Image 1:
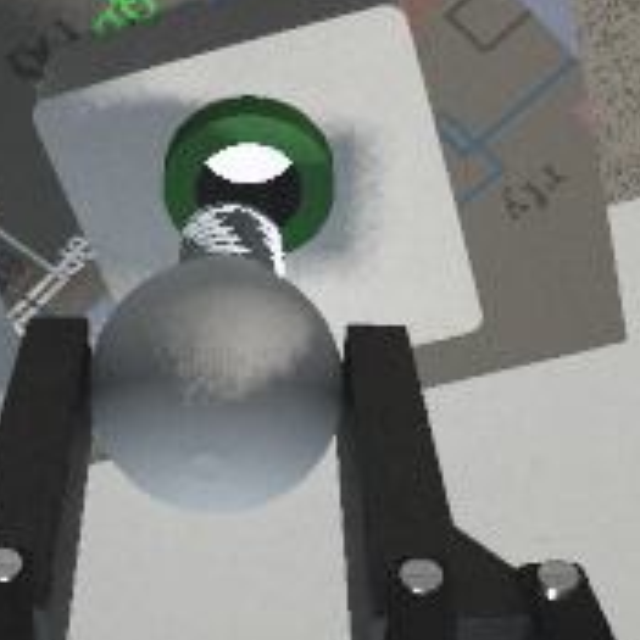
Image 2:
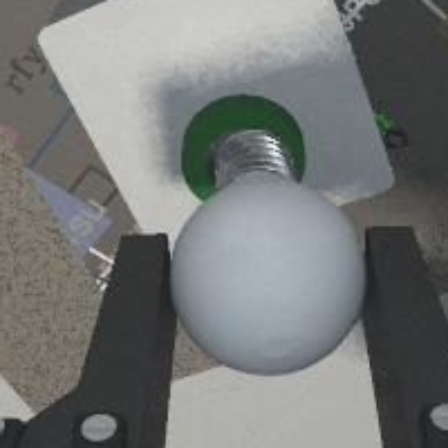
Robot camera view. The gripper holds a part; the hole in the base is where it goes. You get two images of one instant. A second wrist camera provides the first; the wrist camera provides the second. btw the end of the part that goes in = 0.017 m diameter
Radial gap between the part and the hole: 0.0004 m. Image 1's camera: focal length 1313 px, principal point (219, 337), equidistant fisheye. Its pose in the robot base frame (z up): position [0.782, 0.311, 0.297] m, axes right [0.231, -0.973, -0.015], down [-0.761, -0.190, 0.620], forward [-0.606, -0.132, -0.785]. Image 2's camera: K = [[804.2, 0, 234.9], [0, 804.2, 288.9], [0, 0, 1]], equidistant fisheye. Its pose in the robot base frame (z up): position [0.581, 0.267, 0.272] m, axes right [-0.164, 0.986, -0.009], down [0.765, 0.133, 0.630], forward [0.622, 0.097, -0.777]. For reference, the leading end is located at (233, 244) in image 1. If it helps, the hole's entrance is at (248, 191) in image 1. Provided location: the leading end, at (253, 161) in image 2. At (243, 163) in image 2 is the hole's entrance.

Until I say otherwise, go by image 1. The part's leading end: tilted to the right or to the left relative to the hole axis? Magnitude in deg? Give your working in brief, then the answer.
Leading end at (233, 244)
50 mm back along its center line: (209, 442)
If it were straight, that would be at (230, 459)
The difference has a component of 21.7 px to the left
At about 7.65 px/mm, that's 21.7 / 7.65 = 2.8 mm
Its rear end leans asin(2.8 / 50) = 3° that way, so its leading end points to the right
Final answer: Right, 3°

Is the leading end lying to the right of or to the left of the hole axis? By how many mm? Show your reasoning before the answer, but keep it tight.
Leading end at (233, 244), hole at (248, 191)
Gap along the axis ≈ 8.1 mm
Pushed straight in, it lands at (233, 216)
Its miss has a component of 15.1 px to the left
Scale that way ≈ 6.06 px/mm
Offset = 15.1 / 6.06 = 2.5 mm
Final answer: Left, 2.5 mm

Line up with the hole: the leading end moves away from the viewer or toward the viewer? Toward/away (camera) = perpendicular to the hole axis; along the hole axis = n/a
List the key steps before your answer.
Image 1: leading end at (233, 244), hole at (248, 191)
Image 2: leading end at (253, 161), hole at (243, 163)
Let g be the gap along the axis, d the offset away from image 1's camera, and s the offset to the right in image 1
s ≈ -2.5 mm
In image 1 it looks 8.5 mm out along the axis: 0.53 g + 0.85 d + 0.01 s = 8.5
In image 2 it looks -0.5 mm out along the axis: 0.5 g - 0.86 d + 0.06 s = -0.5
Solving: g = 8.0 mm, d = 5.0 mm
Final answer: Toward

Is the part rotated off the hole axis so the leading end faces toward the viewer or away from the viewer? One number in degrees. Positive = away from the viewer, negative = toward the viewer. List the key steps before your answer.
If it were straight, the part would be seen about 34° from end-on
It's seen about 31° from end-on
Its rear end leans 34 - 31 = 3° toward the viewer, so its leading end points away from the viewer
Final answer: 3
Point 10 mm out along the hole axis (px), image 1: (249, 224)
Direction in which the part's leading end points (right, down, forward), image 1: [0.07, -0.57, 0.82]
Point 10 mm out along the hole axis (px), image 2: (243, 186)
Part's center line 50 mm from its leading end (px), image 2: (273, 324)
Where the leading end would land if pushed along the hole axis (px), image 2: (252, 143)
